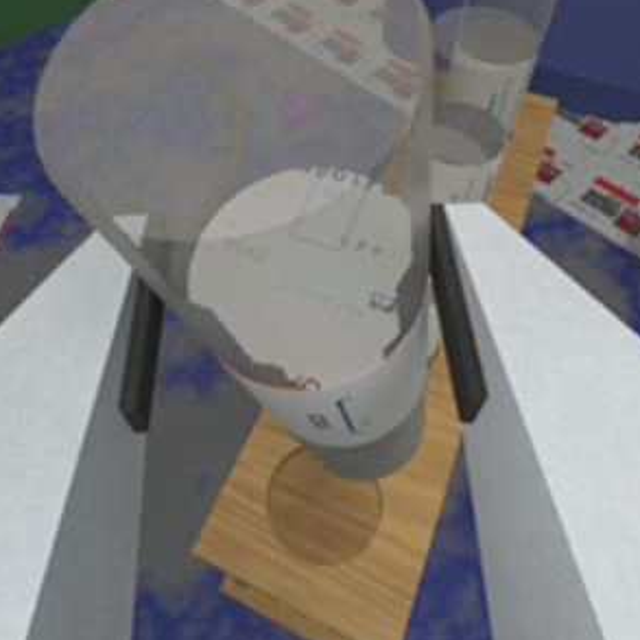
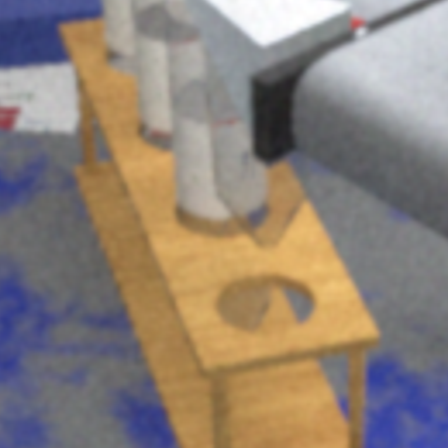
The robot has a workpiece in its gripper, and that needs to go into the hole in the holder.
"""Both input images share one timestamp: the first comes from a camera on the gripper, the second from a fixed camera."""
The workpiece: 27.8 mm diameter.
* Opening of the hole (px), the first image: [323, 500]
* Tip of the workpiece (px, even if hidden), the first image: [369, 434]
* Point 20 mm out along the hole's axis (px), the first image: [325, 476]
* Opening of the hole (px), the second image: [265, 303]
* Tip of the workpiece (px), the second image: [267, 241]
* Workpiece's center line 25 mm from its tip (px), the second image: [263, 182]
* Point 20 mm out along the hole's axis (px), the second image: [264, 247]
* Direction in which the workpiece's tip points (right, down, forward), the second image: [-0.06, 0.64, 0.76]
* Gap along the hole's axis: 10.0 mm
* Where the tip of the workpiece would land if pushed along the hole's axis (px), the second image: [268, 268]
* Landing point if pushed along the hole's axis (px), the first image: [366, 448]
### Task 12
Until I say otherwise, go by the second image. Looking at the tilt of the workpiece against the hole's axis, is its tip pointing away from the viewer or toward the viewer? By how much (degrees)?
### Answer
Away, 13°
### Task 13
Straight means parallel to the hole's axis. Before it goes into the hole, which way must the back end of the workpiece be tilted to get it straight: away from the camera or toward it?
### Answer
The back end must be tilted 13° away from the camera.
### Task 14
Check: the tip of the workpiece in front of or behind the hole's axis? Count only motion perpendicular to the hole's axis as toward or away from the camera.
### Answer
Behind
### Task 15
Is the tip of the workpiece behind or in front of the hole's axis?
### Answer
Behind
